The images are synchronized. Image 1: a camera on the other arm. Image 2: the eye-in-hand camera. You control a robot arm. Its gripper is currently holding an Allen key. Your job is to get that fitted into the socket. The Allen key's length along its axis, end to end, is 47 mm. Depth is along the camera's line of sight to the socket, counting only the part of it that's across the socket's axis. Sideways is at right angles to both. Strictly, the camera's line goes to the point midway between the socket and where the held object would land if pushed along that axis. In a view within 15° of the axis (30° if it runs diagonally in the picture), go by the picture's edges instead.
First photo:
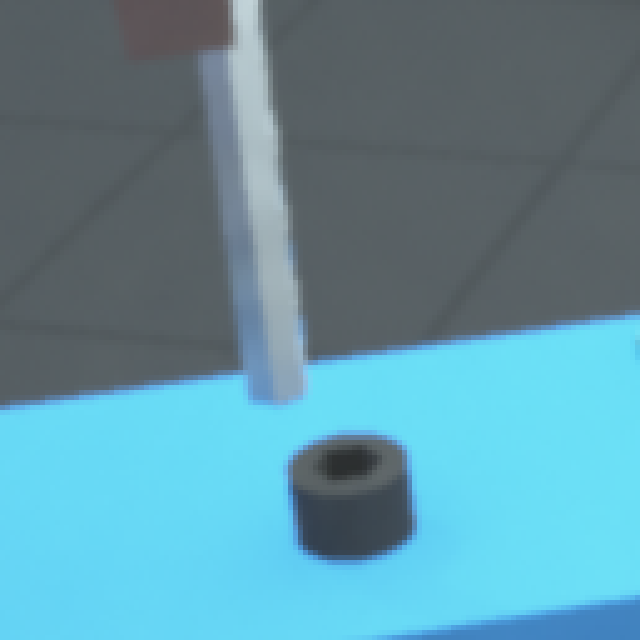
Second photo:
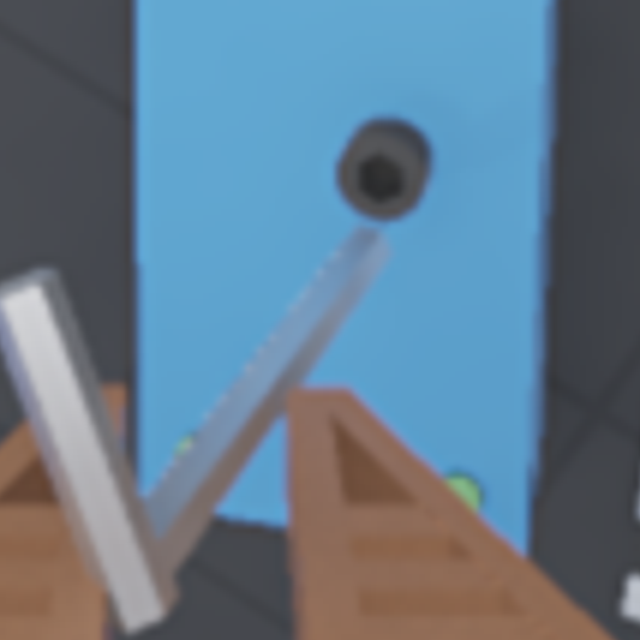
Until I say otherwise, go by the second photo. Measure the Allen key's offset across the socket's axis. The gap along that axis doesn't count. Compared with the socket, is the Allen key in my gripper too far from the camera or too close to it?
It's too far from the camera.
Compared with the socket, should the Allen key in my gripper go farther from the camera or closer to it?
It should go closer to the camera.
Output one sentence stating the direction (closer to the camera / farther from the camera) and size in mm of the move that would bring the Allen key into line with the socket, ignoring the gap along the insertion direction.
Move it 3.2 mm closer to the camera.
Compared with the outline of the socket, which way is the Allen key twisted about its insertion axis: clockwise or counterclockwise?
It's twisted counterclockwise.
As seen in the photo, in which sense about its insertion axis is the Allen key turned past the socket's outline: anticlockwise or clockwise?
anticlockwise
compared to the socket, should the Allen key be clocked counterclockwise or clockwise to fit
clockwise
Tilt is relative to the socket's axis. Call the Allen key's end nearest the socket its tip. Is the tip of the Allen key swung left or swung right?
It's swung right.
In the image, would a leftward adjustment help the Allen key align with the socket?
Yes
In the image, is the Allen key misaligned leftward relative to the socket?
No
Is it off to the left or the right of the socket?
right
